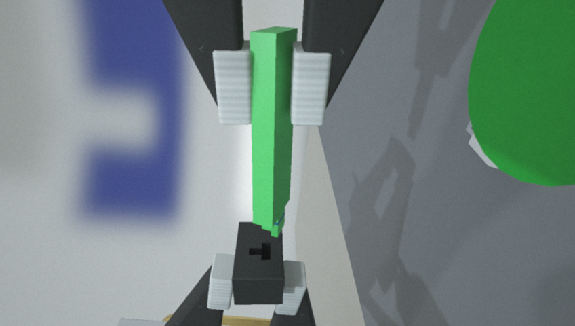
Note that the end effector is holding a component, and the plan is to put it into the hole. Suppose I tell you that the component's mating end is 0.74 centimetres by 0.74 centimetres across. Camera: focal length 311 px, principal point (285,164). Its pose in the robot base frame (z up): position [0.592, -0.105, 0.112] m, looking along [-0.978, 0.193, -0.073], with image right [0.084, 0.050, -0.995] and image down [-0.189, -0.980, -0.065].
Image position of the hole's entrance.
(259,251)
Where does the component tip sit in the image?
(271,229)
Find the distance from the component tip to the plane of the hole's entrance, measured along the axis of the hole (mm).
10.0
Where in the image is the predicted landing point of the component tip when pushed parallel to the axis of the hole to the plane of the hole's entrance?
(271,246)
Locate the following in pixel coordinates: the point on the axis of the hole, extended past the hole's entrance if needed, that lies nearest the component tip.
(259,233)
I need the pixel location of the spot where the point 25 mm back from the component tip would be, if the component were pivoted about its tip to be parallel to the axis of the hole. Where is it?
(272,175)
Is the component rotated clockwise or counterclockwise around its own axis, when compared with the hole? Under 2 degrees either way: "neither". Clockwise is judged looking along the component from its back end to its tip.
clockwise
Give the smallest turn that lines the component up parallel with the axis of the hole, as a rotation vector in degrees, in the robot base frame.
[0, 0, -6]
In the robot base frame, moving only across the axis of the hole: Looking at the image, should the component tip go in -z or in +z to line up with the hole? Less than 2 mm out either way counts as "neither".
+z
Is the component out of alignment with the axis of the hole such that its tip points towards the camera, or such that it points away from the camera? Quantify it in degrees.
6 degrees towards
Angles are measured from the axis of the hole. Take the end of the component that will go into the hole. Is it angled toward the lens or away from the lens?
Toward the lens
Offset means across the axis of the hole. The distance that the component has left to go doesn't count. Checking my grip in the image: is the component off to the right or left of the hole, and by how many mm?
Right, 4.7 mm
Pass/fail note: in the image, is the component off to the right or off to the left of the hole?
Off to the right
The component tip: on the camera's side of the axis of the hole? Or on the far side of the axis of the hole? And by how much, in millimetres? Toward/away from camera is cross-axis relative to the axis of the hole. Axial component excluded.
2.1 mm to the far side
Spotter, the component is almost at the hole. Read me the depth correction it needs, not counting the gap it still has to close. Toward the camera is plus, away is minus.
+2.1 mm
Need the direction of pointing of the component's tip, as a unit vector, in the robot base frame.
[-0.64, -0.77, -0.06]
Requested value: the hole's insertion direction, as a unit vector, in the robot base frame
[-0.71, -0.70, -0.06]
